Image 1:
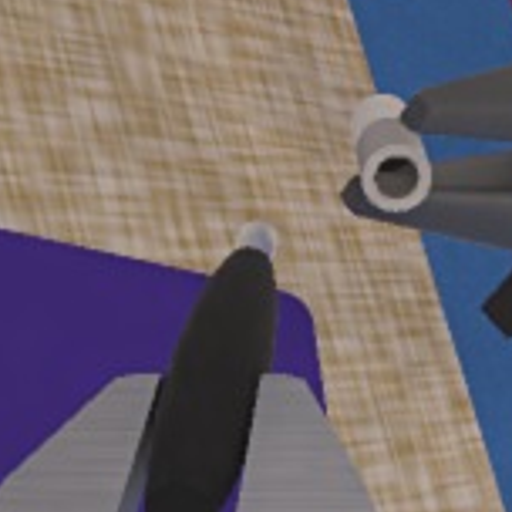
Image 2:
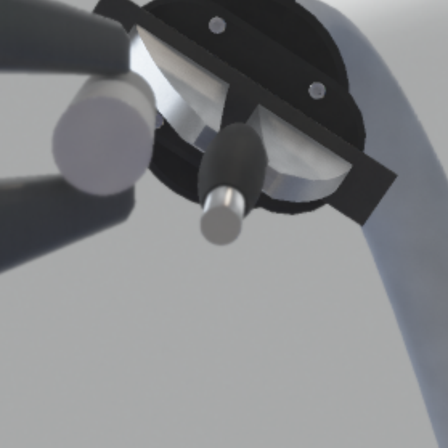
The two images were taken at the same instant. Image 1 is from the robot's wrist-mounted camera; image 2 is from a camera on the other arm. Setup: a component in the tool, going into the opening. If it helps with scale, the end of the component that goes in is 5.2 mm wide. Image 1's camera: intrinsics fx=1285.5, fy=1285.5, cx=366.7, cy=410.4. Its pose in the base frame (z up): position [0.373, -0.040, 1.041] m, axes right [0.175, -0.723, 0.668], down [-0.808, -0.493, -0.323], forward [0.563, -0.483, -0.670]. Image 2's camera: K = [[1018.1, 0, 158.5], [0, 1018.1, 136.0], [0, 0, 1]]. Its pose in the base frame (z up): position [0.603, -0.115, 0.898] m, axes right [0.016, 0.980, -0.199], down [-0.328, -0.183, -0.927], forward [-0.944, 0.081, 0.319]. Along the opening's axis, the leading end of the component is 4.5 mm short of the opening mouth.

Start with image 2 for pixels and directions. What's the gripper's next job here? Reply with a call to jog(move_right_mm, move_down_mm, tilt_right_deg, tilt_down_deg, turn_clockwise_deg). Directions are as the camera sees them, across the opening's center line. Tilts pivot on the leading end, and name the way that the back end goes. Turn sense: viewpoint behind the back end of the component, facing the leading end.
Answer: jog(-12.3, -15.3, -6, -1, 0)
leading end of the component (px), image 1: (257, 239)
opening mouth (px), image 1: (396, 178)
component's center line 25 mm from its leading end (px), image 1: (236, 314)
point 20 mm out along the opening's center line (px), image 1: (412, 233)
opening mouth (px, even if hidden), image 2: (116, 106)
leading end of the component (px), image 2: (220, 225)
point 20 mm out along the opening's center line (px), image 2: (125, 84)
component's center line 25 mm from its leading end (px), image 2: (229, 184)
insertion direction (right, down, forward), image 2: [-0.01, 0.18, -0.98]
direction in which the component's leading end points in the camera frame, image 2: [-0.11, 0.15, -0.98]
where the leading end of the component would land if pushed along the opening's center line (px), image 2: (222, 235)
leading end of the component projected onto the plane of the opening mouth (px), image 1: (257, 226)

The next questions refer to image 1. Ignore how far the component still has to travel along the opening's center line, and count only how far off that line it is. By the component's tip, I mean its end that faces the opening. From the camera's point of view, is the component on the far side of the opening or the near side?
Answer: The far side

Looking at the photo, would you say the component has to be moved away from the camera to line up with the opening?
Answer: No
